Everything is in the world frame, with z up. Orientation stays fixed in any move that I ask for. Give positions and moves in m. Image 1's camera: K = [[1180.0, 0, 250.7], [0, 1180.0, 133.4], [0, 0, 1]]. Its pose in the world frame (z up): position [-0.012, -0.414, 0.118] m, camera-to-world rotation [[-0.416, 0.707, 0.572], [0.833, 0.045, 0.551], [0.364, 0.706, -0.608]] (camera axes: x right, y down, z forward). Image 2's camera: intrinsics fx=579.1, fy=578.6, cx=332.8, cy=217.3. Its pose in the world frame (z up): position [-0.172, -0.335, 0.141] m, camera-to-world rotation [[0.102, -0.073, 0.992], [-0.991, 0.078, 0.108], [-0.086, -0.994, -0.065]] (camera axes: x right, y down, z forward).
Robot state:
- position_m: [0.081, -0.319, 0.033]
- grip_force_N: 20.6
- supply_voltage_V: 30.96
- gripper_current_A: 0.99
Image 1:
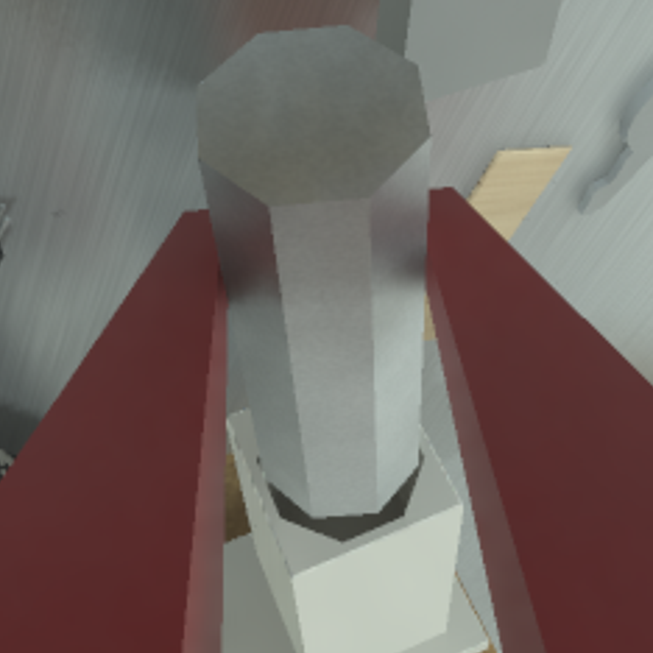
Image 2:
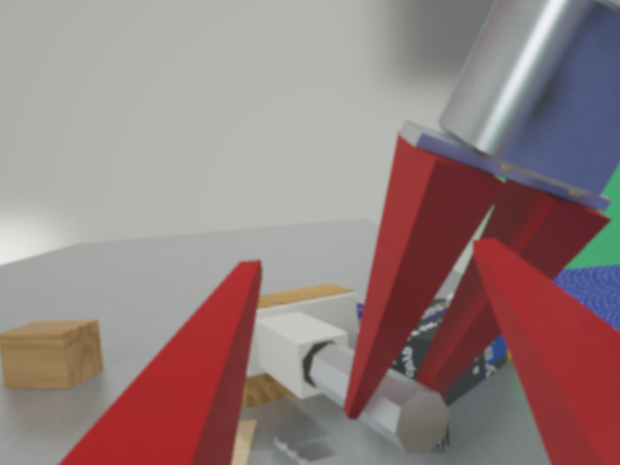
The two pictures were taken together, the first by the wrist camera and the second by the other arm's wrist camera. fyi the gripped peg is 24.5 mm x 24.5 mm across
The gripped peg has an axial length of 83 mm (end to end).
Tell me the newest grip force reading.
20.6 N
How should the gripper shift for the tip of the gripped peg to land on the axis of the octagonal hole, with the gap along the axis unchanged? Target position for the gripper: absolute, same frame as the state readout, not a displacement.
[0.081, -0.319, 0.032]
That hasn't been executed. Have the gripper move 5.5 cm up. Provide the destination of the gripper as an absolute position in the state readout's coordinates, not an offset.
[0.081, -0.319, 0.088]
